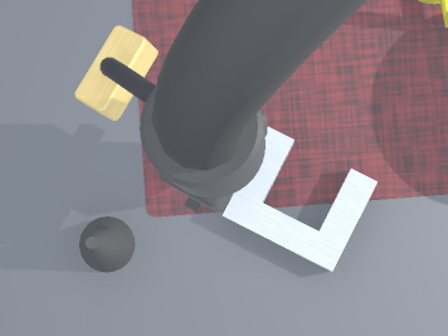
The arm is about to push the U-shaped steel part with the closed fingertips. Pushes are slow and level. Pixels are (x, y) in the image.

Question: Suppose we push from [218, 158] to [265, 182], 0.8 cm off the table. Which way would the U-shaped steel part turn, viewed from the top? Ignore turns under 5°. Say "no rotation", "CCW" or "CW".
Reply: no rotation
